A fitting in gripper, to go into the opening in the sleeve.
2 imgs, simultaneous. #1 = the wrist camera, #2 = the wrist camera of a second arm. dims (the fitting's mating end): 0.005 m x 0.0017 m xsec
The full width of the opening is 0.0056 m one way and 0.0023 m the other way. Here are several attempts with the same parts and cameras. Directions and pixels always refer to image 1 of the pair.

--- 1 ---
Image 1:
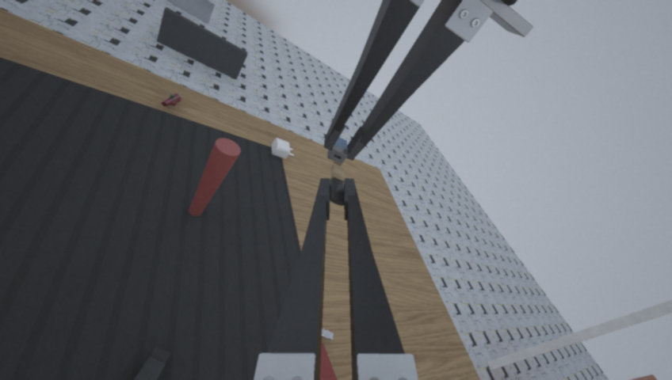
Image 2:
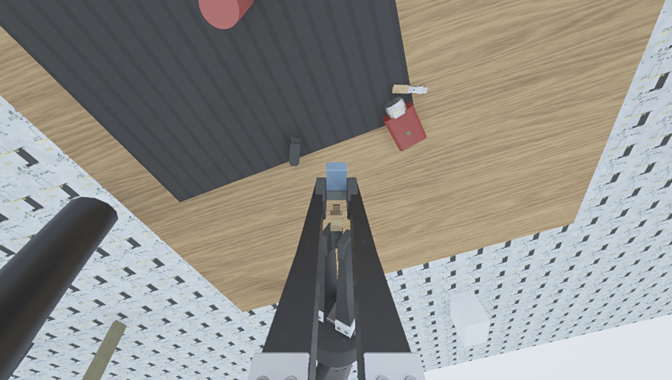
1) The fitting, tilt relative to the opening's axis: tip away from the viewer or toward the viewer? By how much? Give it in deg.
0 deg

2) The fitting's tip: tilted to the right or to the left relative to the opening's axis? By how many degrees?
0 deg

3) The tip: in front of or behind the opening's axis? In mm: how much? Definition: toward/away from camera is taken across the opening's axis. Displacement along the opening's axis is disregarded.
in front, 0.3 mm
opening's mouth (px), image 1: (337, 157)
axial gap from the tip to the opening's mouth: 7.8 mm

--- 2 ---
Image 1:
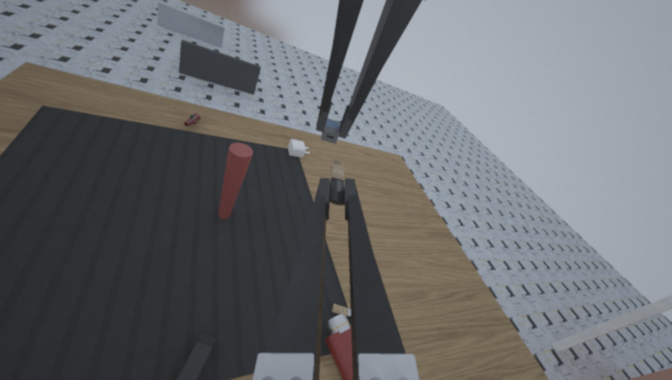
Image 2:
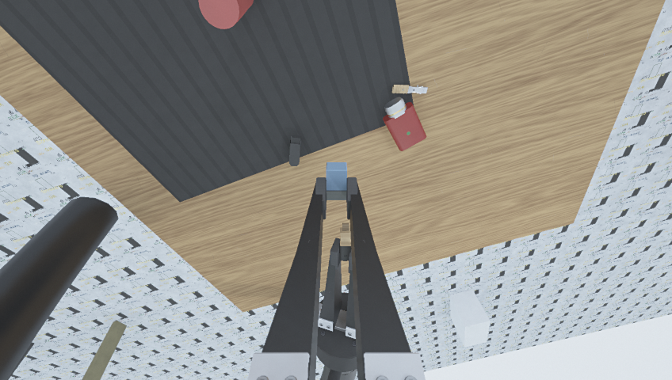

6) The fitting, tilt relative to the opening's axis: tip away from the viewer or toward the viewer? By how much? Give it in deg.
toward, 1 deg

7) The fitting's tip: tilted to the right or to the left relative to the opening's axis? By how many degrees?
0 deg

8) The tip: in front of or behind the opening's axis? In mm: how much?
behind, 4.4 mm
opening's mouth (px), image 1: (330, 137)
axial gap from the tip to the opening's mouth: 28.4 mm

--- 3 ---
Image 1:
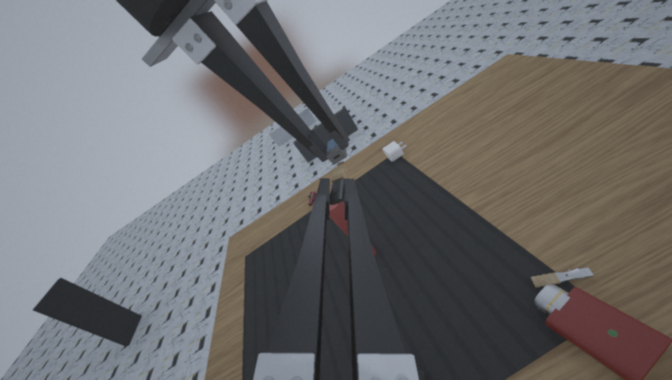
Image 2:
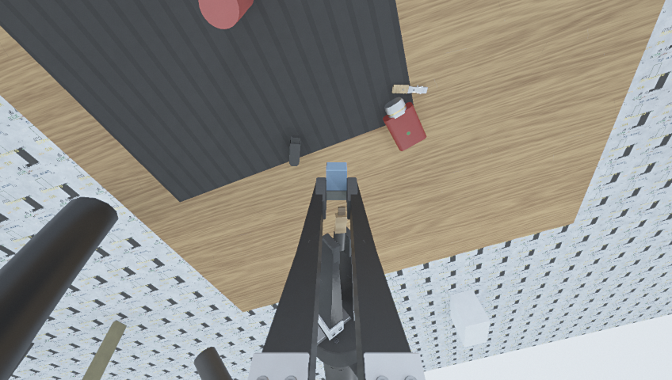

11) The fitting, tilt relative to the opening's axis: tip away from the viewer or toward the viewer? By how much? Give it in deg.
0 deg

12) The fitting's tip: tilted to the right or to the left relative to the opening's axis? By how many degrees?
right, 3 deg

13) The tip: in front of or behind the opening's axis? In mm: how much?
in front, 1.7 mm
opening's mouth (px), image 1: (336, 157)
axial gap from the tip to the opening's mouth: 10.3 mm
